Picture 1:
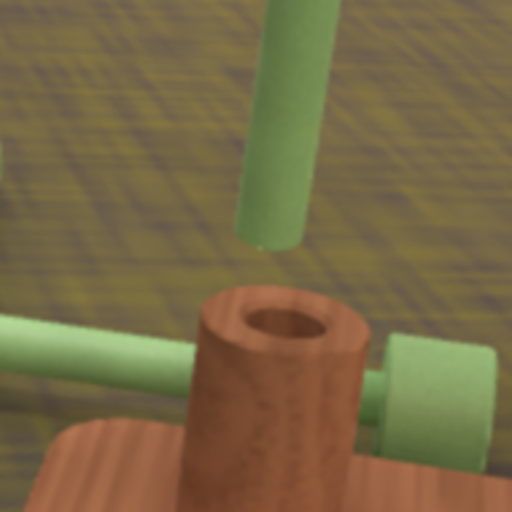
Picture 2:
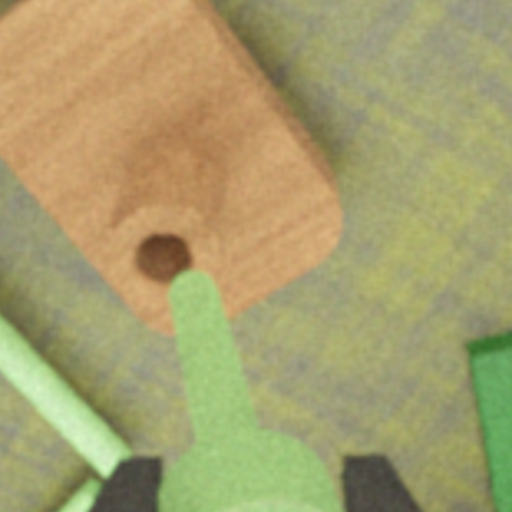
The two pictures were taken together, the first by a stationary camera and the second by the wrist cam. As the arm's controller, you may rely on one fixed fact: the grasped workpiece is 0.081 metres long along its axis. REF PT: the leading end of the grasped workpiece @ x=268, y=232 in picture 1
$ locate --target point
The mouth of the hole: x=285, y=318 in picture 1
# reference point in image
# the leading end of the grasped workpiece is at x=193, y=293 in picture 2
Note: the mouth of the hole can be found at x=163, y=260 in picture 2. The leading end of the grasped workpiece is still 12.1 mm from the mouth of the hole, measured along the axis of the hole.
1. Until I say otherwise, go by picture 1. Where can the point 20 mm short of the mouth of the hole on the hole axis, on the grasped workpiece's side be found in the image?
x=308, y=160
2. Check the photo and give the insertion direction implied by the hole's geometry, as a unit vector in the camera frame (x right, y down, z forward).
[-0.12, 0.95, 0.29]
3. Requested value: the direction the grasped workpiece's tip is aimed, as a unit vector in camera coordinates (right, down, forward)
[-0.11, 0.89, 0.45]
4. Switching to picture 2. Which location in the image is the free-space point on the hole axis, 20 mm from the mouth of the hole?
x=156, y=316
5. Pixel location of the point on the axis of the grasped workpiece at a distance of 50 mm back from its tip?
x=229, y=440
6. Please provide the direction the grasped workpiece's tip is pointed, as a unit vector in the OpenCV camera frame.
[-0.14, -0.39, 0.91]
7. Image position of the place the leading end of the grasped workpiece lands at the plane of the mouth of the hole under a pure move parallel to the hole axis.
x=195, y=260
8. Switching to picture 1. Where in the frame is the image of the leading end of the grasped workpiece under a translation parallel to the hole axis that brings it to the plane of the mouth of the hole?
x=255, y=328
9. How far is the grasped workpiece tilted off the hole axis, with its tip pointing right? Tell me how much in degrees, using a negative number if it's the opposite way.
-0.7
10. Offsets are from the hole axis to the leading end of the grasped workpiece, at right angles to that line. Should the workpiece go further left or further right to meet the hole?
right
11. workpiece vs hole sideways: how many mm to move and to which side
3.4 mm, right
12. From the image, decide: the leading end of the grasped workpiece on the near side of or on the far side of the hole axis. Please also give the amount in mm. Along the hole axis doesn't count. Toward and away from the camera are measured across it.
Near side, 4.3 mm
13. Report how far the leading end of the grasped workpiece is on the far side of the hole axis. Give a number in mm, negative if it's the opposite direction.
-4.3
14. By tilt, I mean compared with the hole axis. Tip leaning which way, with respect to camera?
Away from the camera.
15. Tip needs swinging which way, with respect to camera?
Toward the camera.
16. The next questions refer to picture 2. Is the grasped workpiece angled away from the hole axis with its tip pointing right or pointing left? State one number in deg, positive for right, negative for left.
-6.4
